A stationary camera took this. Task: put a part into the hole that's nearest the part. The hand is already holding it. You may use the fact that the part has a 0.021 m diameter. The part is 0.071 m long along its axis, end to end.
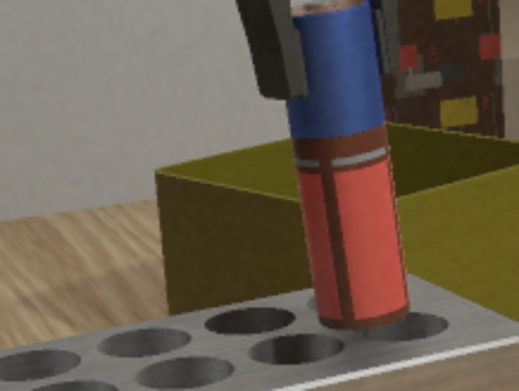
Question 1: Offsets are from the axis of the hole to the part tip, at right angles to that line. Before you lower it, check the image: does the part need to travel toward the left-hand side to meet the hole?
No

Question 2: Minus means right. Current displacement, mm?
8 mm

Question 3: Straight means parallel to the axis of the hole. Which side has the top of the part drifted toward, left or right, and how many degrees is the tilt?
Left, 4°

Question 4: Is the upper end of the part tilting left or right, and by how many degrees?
Left, 4 degrees

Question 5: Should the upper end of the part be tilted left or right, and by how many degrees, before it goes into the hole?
Right, 4 degrees

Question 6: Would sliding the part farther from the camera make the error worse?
No

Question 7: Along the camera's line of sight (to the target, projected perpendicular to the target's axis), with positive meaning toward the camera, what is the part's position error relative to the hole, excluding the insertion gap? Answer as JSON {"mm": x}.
{"mm": 4}
